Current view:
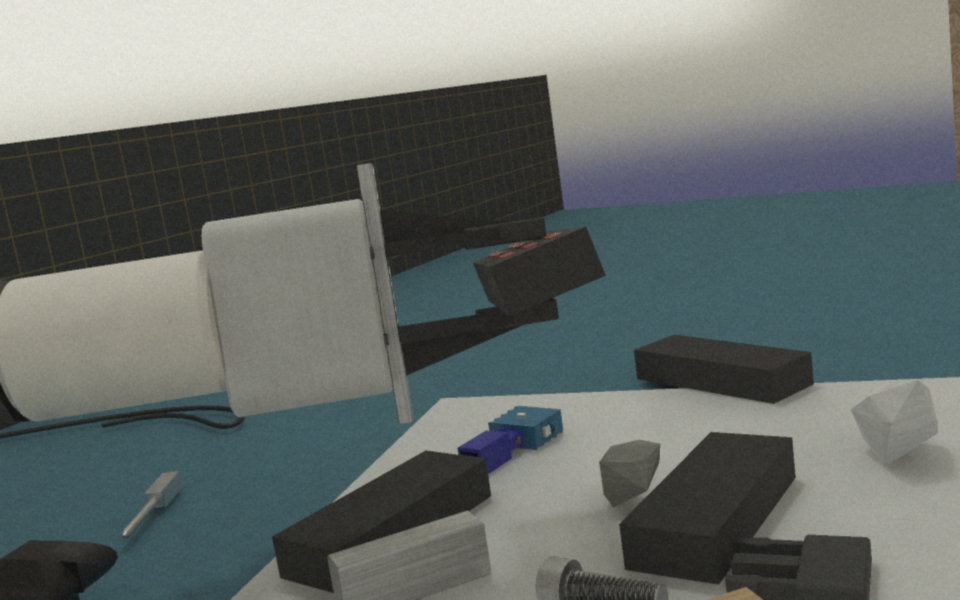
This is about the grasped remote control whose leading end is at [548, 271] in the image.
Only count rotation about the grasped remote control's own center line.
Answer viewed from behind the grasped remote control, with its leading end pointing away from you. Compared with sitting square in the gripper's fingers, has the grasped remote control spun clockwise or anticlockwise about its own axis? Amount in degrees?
clockwise, 14°
